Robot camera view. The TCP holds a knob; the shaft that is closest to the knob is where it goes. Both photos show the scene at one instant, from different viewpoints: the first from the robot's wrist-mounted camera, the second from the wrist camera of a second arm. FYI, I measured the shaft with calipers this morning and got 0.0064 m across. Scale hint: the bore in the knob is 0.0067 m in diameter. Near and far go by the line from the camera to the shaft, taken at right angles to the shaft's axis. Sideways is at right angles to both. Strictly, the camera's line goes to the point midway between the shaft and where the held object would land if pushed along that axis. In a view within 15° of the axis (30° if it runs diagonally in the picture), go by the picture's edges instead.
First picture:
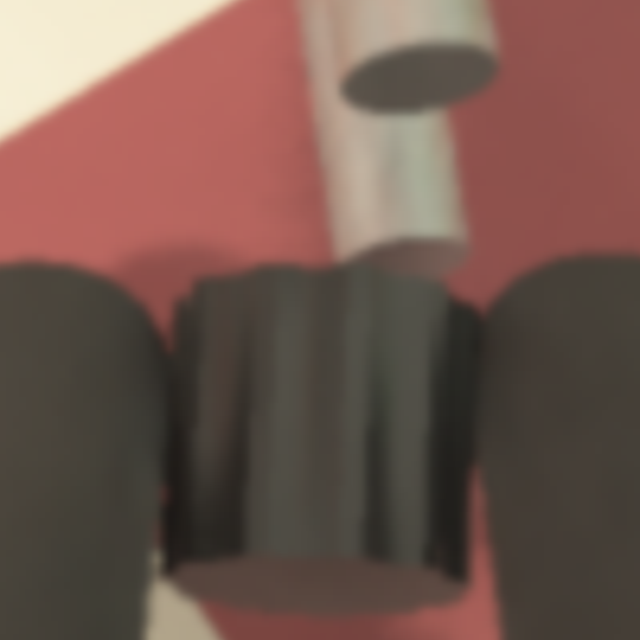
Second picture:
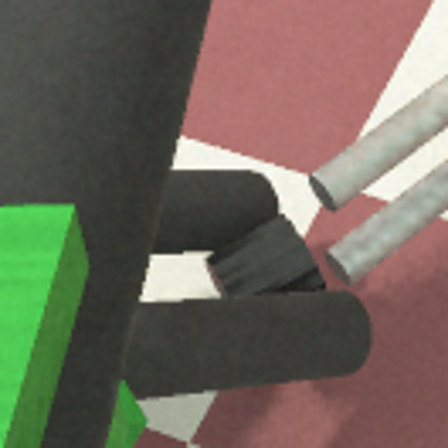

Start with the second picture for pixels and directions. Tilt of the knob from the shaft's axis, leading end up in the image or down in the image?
Down
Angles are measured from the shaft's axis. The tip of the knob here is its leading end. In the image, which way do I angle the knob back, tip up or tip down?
Tip up
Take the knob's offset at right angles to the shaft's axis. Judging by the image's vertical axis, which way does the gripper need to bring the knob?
Down
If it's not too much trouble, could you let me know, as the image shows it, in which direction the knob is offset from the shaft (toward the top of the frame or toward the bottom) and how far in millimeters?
Toward the top of the frame, 5 mm
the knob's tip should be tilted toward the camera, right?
no
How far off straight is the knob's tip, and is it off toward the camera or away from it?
7°, toward the camera
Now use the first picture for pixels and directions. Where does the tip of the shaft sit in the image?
[403, 262]
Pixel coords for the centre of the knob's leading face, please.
[325, 312]
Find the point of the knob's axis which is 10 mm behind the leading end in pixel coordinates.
[317, 521]
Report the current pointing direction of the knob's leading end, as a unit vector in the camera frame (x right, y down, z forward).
[0.04, -0.98, 0.20]
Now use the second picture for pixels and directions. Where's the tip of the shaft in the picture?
[337, 269]
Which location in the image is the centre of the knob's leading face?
[305, 255]
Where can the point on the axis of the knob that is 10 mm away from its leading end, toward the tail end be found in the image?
[245, 290]
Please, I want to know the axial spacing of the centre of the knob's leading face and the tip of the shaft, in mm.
3 mm
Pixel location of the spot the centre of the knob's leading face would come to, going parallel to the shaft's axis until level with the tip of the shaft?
[319, 245]
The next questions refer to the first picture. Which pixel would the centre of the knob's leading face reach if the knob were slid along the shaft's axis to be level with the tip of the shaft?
[317, 258]
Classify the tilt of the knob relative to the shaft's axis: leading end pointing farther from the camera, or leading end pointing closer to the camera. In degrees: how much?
Closer, 1 degree
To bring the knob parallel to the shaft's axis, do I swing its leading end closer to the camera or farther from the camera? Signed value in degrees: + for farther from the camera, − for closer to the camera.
1
